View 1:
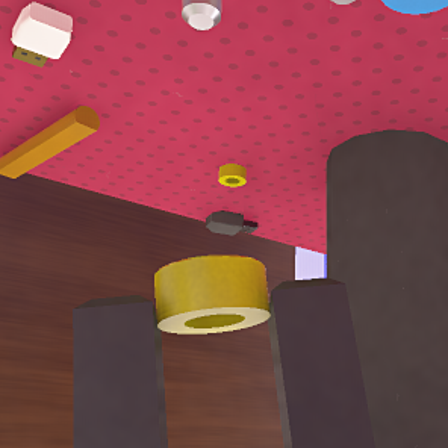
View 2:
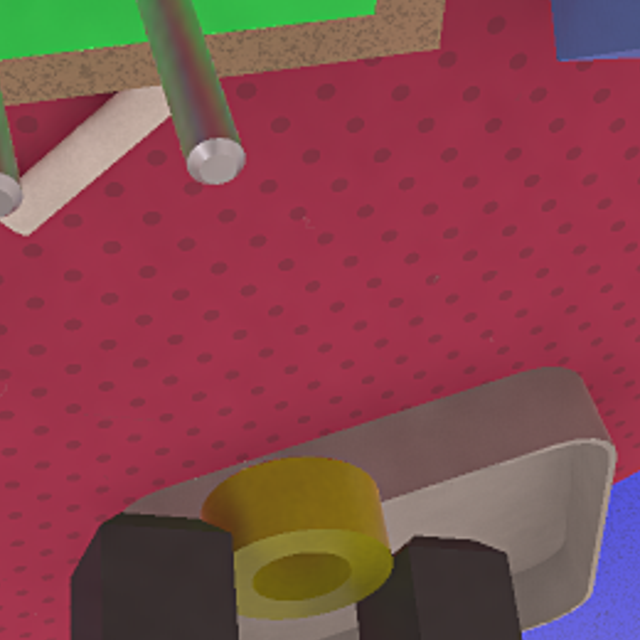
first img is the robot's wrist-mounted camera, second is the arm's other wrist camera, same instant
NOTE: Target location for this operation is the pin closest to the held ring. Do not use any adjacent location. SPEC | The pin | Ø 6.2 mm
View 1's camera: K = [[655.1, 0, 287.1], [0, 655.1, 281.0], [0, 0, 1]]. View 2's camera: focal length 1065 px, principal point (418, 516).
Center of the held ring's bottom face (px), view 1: (210, 271)
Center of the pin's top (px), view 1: (201, 21)
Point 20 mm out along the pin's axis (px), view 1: (194, 135)
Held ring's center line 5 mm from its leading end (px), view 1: (213, 306)
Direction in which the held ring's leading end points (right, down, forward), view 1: [-0.12, -0.96, 0.26]
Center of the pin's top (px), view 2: (218, 169)
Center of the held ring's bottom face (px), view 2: (290, 505)
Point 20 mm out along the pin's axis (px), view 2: (266, 314)
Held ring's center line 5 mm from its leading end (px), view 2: (298, 555)
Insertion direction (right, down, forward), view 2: [-0.31, -0.85, 0.43]
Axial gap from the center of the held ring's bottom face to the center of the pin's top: 41.5 mm
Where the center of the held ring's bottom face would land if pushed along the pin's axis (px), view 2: (187, 171)
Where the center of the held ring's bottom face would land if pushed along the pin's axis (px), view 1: (221, 20)
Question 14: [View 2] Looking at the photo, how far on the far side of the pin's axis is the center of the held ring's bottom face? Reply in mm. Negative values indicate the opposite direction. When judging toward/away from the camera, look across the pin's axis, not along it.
-0.9
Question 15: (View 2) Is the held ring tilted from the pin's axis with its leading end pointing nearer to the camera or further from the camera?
Further
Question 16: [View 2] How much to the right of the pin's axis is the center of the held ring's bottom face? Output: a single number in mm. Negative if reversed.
-3.2
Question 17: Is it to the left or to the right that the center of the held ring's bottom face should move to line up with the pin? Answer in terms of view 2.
Right
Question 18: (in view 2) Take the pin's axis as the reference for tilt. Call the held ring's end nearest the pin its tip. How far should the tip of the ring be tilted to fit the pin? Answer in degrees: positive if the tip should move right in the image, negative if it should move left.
-6.7°
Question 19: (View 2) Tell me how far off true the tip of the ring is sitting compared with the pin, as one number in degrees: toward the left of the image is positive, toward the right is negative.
-6.7°
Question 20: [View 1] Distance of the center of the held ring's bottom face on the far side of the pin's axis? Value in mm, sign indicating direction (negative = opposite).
-1.0
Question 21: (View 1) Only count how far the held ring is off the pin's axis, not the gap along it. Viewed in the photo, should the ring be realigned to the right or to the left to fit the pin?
Left
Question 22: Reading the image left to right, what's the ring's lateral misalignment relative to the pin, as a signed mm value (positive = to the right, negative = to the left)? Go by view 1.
+3.1 mm
